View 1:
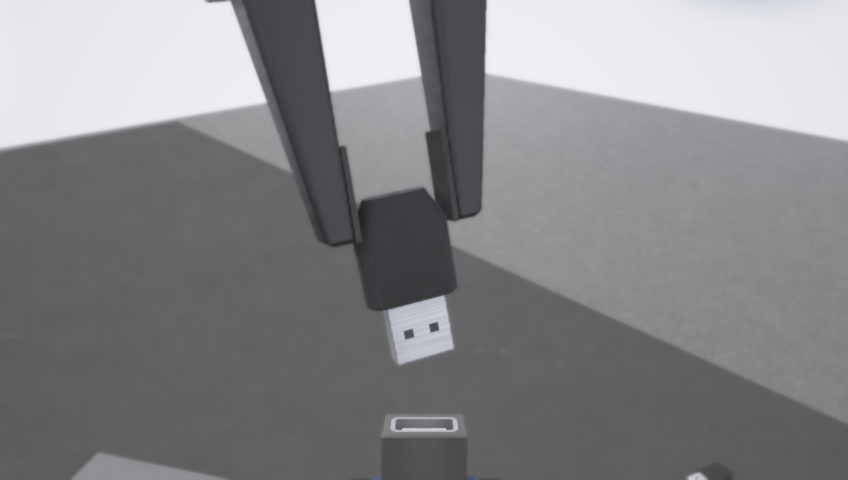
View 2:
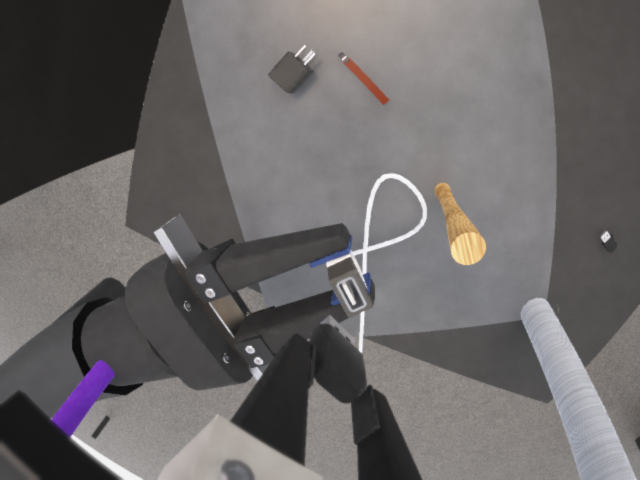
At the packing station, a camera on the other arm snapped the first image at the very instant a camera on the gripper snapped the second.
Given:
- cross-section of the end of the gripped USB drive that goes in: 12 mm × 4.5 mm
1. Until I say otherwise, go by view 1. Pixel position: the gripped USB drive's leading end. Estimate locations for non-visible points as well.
(423, 354)
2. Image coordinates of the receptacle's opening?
(424, 424)
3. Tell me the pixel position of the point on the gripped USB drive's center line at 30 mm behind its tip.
(395, 209)
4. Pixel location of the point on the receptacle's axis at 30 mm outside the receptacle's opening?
(424, 291)
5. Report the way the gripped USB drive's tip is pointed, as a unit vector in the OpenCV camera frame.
[0.18, 0.96, 0.20]
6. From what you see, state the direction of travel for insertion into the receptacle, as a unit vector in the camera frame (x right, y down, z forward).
[0.00, 0.98, 0.19]
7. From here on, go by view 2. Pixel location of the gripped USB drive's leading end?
(337, 330)
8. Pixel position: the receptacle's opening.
(351, 294)
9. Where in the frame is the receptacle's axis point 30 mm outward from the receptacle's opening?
(363, 341)
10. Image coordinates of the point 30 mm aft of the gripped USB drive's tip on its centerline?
(337, 379)
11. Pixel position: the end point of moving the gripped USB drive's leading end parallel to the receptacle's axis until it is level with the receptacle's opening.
(333, 302)
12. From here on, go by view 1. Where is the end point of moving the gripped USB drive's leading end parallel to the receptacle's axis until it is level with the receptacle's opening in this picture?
(423, 441)
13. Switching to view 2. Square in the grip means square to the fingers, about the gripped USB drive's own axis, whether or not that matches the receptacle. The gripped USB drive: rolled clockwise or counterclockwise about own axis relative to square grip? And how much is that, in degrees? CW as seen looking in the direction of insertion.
Clockwise, 5.8°
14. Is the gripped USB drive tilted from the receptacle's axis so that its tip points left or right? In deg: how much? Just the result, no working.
Right, 3.0°
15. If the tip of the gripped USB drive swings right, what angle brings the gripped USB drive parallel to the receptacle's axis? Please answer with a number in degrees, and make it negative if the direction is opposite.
-3.0
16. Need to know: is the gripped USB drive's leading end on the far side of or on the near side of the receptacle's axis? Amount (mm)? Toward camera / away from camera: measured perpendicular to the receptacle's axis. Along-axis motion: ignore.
Far side, 1.8 mm
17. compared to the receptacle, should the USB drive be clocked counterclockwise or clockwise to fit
clockwise
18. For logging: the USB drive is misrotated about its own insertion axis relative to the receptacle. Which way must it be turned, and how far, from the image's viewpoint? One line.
clockwise 17.8 degrees
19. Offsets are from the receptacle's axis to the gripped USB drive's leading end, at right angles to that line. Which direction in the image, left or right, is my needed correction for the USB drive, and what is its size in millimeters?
Right, 7.4 mm
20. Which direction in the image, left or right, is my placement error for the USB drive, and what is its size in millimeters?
Left, 7.4 mm
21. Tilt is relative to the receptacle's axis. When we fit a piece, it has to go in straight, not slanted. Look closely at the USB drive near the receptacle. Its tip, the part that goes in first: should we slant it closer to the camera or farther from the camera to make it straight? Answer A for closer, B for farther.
A
